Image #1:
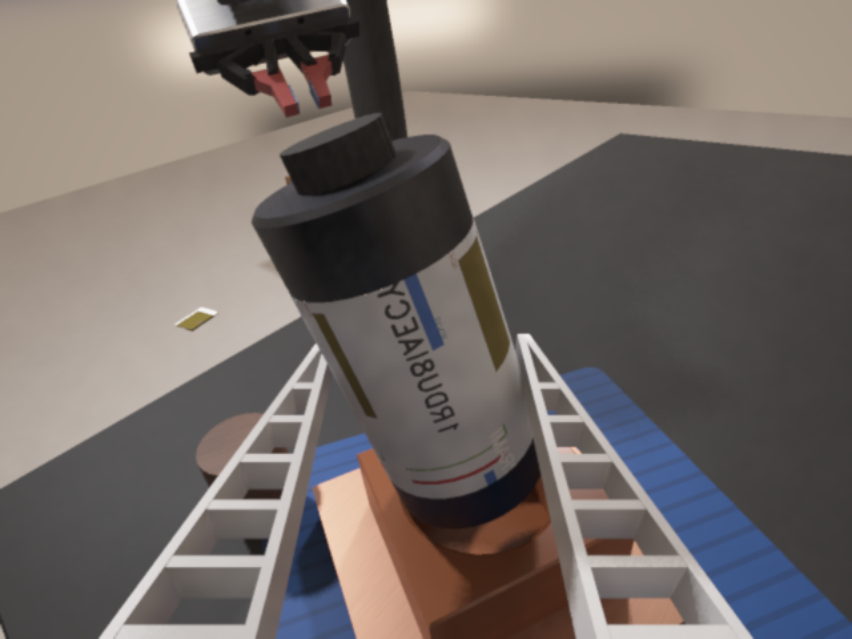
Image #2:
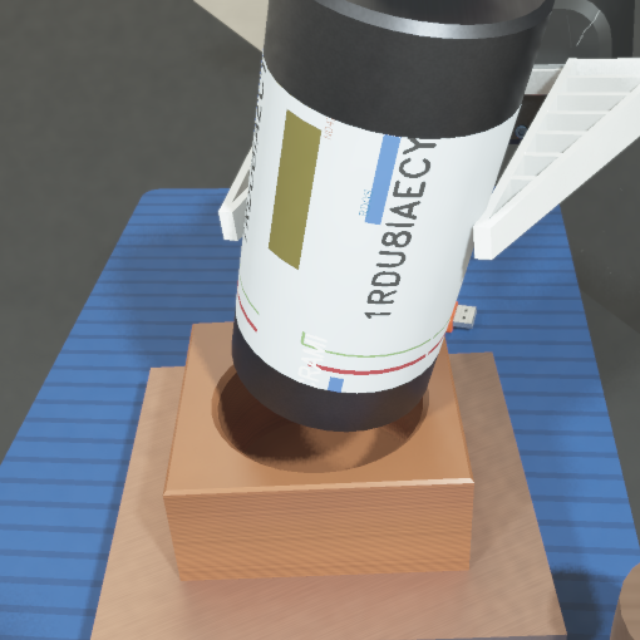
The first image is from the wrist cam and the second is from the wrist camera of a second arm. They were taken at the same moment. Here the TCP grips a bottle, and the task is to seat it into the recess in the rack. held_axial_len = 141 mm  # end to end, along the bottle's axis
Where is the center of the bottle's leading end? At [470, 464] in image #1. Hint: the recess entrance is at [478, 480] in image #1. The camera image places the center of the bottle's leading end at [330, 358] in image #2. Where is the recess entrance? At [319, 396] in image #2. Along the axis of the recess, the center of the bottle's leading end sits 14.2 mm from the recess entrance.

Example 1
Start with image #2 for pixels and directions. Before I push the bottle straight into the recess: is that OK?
No. Swing the bottle's top 11° left and 9° away from the camera, pivoting on its lower end. Shift the bottle 4.4 mm left and 1.6 mm toward the camera. Then push it straight in.
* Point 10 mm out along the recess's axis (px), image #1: [477, 464]
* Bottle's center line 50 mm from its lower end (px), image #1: [431, 374]
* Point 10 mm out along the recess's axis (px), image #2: [318, 372]
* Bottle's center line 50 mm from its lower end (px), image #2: [357, 236]
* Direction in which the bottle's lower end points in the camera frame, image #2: [-0.13, 0.70, 0.70]
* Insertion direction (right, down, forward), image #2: [0.06, 0.81, 0.58]
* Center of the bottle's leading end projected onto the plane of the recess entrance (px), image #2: [332, 392]
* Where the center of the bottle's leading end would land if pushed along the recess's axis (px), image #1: [471, 486]
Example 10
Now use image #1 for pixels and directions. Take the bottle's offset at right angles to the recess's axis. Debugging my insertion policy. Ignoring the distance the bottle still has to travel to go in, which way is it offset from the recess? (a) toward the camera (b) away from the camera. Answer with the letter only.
a
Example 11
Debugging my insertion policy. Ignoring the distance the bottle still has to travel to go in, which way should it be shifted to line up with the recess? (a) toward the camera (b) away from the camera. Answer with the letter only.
b
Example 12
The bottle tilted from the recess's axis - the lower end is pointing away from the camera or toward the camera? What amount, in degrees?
Toward, 3°
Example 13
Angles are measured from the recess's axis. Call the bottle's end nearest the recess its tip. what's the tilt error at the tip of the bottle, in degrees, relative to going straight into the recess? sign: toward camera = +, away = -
+3°
